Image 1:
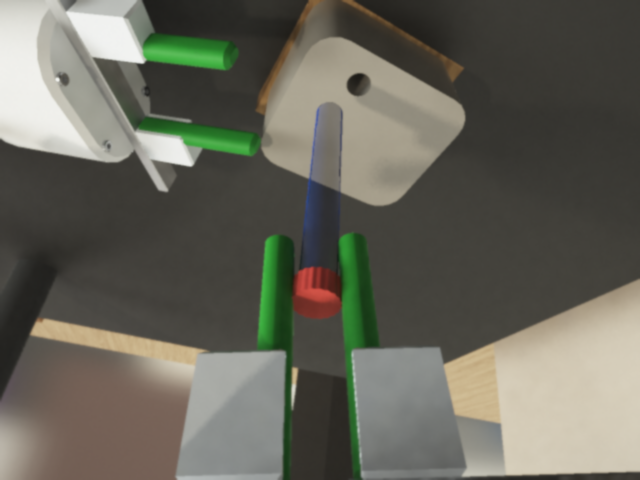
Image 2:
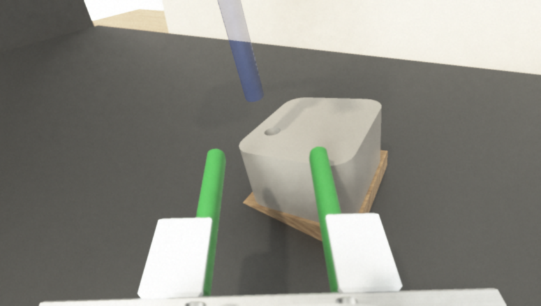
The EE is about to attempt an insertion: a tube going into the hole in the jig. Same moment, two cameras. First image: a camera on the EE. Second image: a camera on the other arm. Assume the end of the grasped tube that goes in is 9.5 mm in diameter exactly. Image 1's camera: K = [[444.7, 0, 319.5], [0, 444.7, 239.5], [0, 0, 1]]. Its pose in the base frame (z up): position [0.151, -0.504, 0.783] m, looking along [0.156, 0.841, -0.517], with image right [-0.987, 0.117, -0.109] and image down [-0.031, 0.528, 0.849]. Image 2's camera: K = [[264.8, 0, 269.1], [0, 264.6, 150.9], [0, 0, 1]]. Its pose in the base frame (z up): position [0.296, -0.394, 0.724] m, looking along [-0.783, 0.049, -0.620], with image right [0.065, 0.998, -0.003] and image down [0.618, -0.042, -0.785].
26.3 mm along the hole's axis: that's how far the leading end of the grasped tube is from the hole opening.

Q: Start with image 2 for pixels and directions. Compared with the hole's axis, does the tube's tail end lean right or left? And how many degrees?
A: left, 1°

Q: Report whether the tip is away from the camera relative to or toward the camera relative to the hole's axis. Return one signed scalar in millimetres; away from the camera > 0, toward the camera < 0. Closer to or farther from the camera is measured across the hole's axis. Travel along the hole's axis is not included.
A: -11.5

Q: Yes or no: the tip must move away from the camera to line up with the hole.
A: yes

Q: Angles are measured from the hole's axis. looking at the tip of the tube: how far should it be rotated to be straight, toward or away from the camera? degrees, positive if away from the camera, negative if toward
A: -3°

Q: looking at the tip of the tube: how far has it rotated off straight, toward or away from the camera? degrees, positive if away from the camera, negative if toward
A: +3°

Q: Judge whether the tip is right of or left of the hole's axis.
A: left

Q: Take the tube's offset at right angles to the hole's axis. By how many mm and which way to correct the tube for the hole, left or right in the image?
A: 5.2 mm right
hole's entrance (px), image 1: [358, 84]
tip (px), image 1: [329, 112]
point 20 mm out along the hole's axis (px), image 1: [362, 111]
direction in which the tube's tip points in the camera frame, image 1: [0.05, -0.72, 0.69]
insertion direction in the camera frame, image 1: [0.00, -0.73, 0.68]
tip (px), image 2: [255, 98]
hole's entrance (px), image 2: [272, 131]
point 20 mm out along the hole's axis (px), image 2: [265, 100]
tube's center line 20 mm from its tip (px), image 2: [244, 59]
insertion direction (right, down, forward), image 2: [0.20, 0.84, 0.51]
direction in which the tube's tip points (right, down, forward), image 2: [0.21, 0.81, 0.55]
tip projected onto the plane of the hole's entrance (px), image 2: [265, 142]
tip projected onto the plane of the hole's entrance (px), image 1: [328, 77]

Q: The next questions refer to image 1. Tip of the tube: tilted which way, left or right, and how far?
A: 3° to the right

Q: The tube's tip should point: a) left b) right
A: a

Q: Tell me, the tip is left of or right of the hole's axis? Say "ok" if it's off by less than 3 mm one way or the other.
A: left

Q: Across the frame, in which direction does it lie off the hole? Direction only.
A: left
